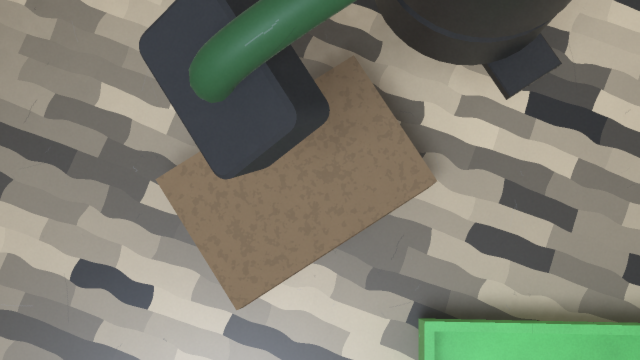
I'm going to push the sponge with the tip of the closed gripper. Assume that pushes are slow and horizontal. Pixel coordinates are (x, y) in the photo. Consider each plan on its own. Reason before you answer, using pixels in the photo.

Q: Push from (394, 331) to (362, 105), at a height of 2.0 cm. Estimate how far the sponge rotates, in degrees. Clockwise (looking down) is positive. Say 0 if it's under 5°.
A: Center of mass: (297, 184)
Looking along the push, its line passes 3.2 cm right of the center of mass.
Pushing on the right turns it counterclockwise.
Answer: -41

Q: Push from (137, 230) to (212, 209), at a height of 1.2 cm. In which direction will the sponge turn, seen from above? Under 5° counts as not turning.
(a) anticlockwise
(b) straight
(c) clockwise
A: Center of mass: (297, 184)
The line of the push goes through the center of mass.
That leaves almost no lever to turn it.
Answer: b

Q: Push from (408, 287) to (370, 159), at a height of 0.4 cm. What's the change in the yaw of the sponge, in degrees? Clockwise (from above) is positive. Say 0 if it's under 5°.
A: Center of mass: (297, 184)
Looking along the push, its line passes 3.5 cm right of the center of mass.
Pushing on the right turns it counterclockwise.
Answer: -29

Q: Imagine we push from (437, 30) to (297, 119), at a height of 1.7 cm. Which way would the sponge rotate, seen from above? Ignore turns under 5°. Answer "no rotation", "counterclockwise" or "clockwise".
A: Center of mass: (297, 184)
Looking along the push, its line passes 2.4 cm right of the center of mass.
Pushing on the right turns it counterclockwise.
Answer: counterclockwise

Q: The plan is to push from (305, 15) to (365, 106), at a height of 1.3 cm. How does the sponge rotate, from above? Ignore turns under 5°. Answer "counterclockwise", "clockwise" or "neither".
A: Center of mass: (297, 184)
Looking along the push, its line passes 4.4 cm left of the center of mass.
Pushing on the left turns it clockwise.
Answer: clockwise
